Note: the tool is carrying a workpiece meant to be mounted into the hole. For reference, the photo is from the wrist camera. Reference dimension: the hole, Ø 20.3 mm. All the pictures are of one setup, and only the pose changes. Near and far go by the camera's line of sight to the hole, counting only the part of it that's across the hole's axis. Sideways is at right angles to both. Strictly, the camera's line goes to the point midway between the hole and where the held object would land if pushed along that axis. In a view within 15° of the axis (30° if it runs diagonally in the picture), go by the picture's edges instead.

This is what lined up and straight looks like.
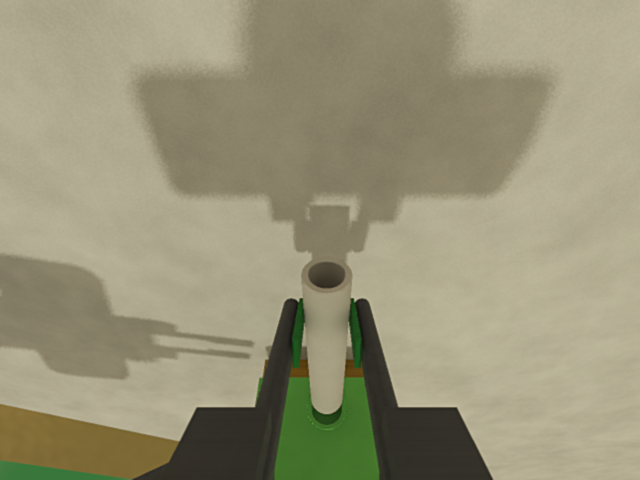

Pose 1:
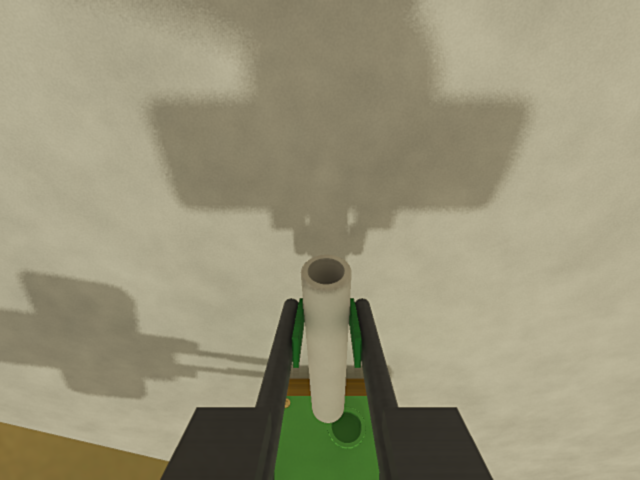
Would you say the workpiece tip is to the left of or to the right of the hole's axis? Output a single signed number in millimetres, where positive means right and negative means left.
-12.6
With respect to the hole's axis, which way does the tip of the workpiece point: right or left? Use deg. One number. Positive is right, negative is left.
1
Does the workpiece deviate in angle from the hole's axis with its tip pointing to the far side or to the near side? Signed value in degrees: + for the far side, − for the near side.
0
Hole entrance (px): [346, 426]

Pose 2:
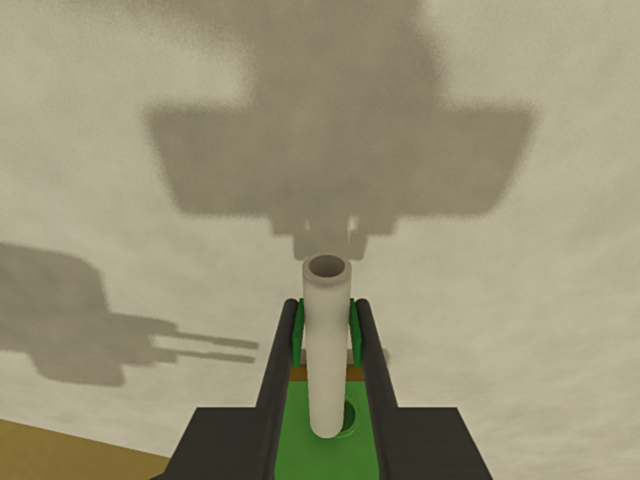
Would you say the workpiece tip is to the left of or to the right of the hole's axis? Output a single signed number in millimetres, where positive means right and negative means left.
-7.1
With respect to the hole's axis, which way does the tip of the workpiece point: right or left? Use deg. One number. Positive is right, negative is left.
0
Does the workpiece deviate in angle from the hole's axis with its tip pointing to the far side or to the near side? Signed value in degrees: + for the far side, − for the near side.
-6
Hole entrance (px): [338, 413]

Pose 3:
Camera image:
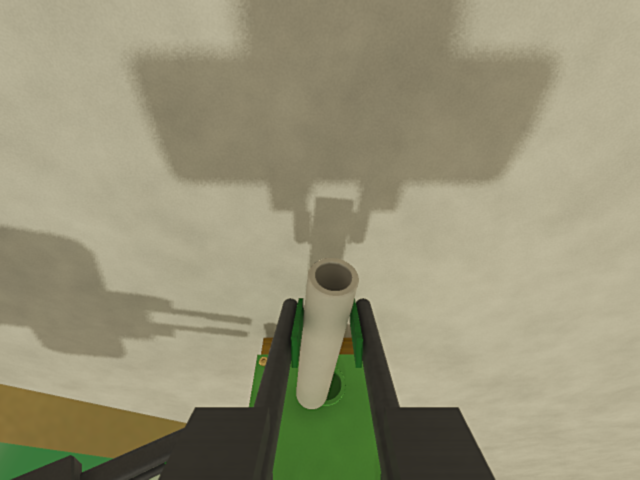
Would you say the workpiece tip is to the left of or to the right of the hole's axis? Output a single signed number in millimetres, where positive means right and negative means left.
-9.1
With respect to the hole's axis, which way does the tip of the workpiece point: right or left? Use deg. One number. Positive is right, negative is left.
-6
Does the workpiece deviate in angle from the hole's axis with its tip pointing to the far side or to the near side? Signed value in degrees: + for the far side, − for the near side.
0
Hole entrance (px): [325, 383]

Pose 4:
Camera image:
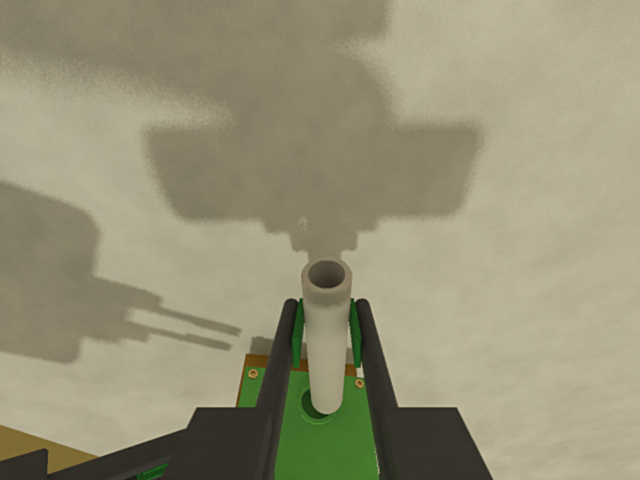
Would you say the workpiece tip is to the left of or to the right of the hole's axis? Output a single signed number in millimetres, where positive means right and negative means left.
4.2
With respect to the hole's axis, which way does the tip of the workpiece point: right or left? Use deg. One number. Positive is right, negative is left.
9
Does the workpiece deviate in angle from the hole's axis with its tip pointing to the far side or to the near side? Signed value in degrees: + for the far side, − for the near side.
11
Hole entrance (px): [317, 402]

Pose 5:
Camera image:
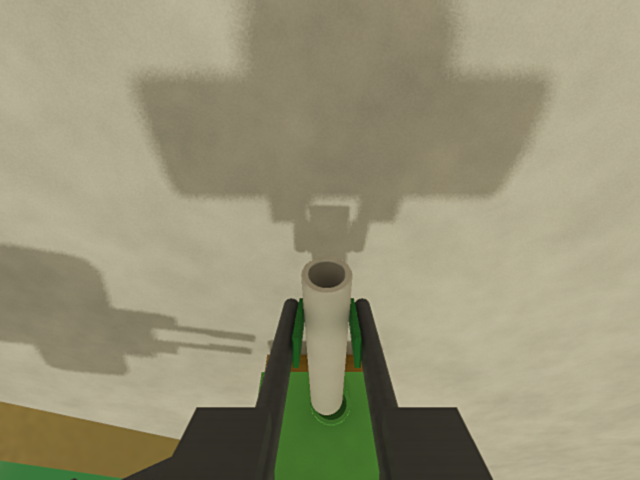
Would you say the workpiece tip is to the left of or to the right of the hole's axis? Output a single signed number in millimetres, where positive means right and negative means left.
-2.7
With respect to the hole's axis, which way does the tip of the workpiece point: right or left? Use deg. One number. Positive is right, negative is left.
0
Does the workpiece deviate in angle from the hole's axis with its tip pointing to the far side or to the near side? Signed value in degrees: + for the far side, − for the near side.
0
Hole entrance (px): [330, 402]

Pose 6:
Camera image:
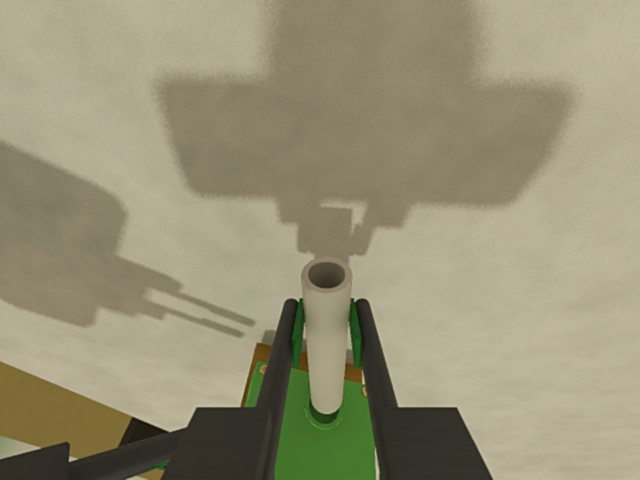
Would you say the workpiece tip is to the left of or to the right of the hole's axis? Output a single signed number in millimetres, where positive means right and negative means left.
-1.9
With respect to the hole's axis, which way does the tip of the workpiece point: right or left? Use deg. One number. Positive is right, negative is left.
18
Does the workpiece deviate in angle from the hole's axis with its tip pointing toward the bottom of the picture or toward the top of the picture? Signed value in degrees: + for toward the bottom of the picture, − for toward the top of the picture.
1
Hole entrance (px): [324, 406]

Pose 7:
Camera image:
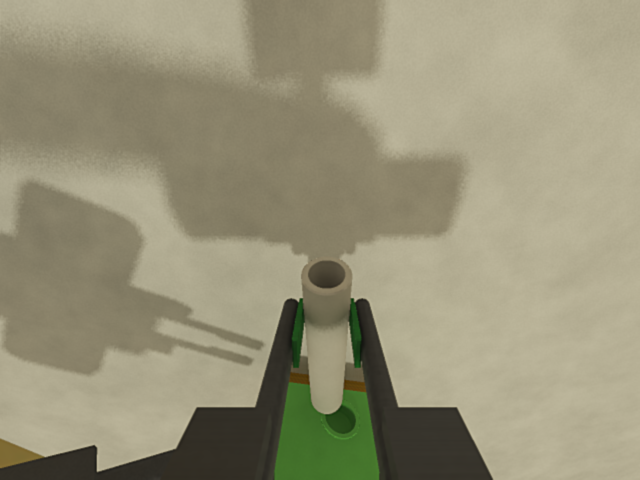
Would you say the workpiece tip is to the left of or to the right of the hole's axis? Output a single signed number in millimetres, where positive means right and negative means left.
-12.8
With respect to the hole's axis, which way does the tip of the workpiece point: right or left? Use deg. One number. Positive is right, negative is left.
8
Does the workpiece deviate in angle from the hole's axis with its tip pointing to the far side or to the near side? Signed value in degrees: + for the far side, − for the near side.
17
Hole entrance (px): [340, 417]
